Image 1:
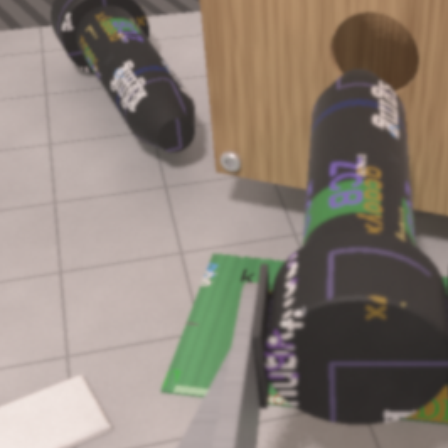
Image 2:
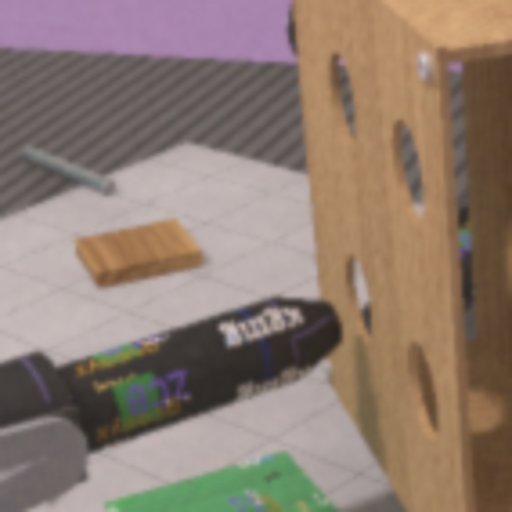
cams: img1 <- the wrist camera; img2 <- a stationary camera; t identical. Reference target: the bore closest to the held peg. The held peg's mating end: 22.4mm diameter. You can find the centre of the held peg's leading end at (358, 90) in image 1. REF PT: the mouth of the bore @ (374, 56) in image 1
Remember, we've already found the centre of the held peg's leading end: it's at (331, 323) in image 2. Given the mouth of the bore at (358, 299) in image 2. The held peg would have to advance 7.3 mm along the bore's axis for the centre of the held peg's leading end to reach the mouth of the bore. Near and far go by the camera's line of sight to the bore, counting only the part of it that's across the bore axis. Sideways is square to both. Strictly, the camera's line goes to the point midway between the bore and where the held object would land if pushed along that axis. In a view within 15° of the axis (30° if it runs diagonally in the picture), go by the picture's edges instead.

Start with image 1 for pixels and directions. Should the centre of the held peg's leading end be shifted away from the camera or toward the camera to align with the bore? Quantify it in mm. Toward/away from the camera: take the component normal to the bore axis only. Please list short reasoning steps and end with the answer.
Image 1: leading end at (358, 90), bore at (374, 56)
Image 2: leading end at (331, 323), bore at (358, 299)
Let g be the gap along the axis, d the offset away from image 1's camera, and s the offset to the right in image 1
s ≈ 0.8 mm
In image 1 it looks 9.1 mm out along the axis: 0.5 g + 0.87 d = 9.1
In image 2 it looks 8.1 mm out along the axis: 0.98 g + 0.16 d - 0.14 s = 8.1
Solving: g = 7.4 mm, d = 6.2 mm
Final answer: toward, 6.2 mm

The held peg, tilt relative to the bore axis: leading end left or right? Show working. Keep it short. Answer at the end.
Leading end at (358, 90)
50 mm back along its center line: (358, 214)
If it were straight, that would be at (296, 206)
The difference has a component of 58.4 px right
At about 4.84 px/mm, that's 58.4 / 4.84 = 12.1 mm
Its tail end leans asin(12.1 / 50) = 14° that way, so its leading end points left
Final answer: left
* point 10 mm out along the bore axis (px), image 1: (363, 74)
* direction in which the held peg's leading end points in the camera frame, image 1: [0.00, -0.68, 0.74]
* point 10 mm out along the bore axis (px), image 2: (321, 306)
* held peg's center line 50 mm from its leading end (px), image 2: (154, 382)
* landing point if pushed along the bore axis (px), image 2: (358, 318)
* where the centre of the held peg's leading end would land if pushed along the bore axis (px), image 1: (366, 77)

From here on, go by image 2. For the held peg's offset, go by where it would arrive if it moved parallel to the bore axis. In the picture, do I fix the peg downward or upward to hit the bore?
Fix it upward in the picture.

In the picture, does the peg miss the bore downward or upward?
It misses downward in the picture.

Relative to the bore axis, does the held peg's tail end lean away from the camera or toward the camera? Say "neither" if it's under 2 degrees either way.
toward

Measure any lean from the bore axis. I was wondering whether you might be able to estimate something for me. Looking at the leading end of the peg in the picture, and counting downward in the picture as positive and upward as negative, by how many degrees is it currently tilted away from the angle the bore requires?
-7°

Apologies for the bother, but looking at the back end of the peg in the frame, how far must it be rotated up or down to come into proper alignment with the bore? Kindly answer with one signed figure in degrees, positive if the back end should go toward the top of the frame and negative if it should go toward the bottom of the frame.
+7°
